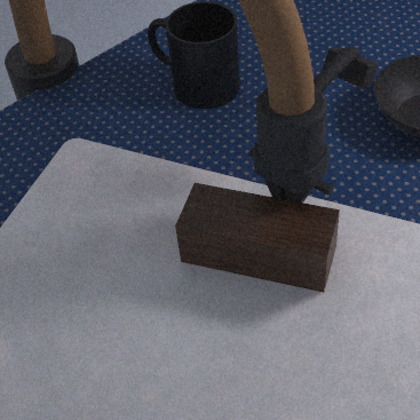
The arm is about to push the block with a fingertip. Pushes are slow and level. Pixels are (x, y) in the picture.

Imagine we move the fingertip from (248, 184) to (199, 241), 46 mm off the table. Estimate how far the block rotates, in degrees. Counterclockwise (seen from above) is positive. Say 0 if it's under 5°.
44
